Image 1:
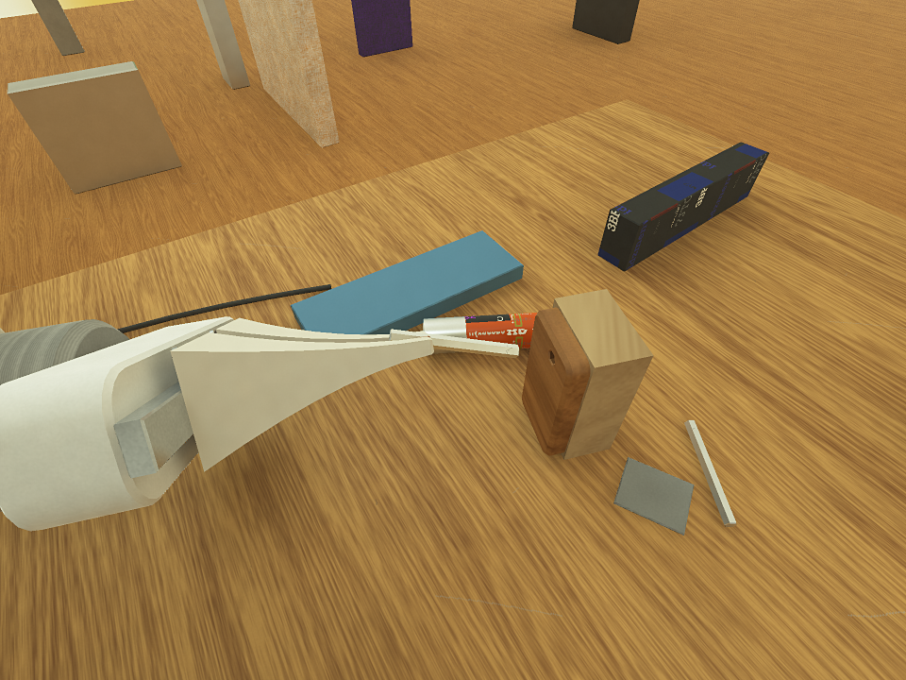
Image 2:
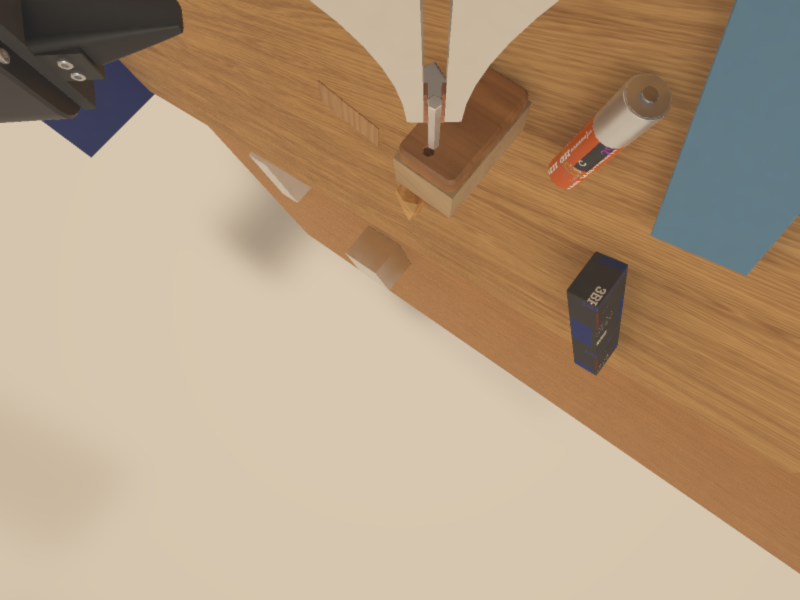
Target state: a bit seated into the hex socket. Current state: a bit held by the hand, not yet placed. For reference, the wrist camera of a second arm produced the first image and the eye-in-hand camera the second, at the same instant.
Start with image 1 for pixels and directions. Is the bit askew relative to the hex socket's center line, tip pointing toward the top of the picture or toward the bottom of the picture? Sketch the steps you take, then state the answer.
Tip at (517, 351)
30 mm back along its center line: (437, 341)
If it were straight, that would be at (437, 367)
The difference has a component of 24.8 px toward the top of the picture
At about 2.82 px/mm, that's 24.8 / 2.82 = 8.8 mm
Its back end leans asin(8.8 / 30) = 17° that way, so its tip points toward the bottom of the picture
Answer: Down
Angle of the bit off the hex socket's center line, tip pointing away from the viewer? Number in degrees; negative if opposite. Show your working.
If it were straight, the bit would be seen about 74° from end-on
It's seen about 70° from end-on
Its back end leans 74 - 70 = 4° toward the viewer, so its tip points away from the viewer
Answer: 4
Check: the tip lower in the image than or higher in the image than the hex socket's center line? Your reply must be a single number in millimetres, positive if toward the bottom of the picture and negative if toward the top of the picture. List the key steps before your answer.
Tip at (517, 351), hex socket at (551, 357)
Gap along the axis ≈ 11.9 mm
Pushed straight in, it lands at (548, 345)
Its miss has a component of 12.6 px toward the top of the picture
Scale that way ≈ 2.72 px/mm
Offset = 12.6 / 2.72 = 4.6 mm
Answer: -4.6
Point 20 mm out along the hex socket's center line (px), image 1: (499, 368)
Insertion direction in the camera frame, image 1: [0.97, -0.18, 0.15]
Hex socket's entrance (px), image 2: (428, 150)
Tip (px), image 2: (433, 144)
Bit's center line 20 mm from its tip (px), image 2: (433, 129)
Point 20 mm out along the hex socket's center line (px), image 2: (428, 123)
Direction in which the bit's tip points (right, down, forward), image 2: [0.07, -0.08, 0.99]
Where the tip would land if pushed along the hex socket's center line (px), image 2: (433, 159)
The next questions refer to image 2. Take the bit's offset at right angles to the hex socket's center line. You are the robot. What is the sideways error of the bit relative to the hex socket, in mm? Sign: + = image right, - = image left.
+2.1 mm
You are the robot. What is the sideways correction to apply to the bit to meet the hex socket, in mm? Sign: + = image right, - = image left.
-2.1 mm
